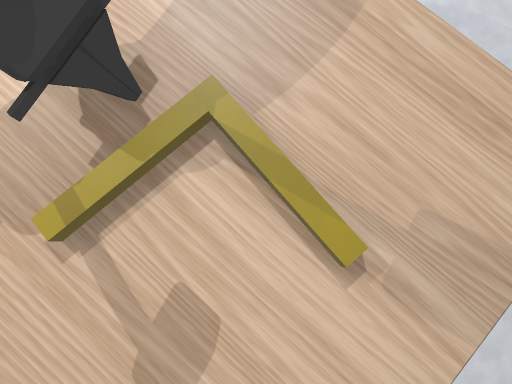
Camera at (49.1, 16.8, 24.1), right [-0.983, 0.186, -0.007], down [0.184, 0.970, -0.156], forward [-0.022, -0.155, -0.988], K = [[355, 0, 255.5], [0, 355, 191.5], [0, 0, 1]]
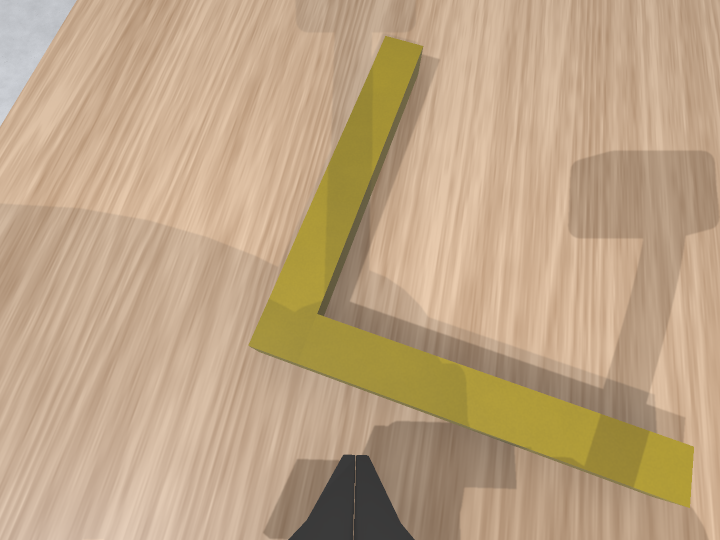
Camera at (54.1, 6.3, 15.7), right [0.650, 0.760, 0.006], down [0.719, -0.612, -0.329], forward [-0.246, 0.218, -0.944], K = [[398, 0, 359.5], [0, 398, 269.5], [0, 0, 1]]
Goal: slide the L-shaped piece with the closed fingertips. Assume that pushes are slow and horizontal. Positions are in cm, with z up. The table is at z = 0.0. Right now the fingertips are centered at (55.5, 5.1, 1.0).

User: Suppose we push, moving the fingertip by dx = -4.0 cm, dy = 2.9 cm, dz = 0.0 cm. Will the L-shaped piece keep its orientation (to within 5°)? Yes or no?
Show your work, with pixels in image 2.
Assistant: The push goes from (355, 469) to (345, 322).
In image 2, it goes mostly up.
The center of mass is at (404, 276).
The push's line passes left of the center of mass.
Pushing up, left of the center of mass, turns it clockwise.
Answer: No
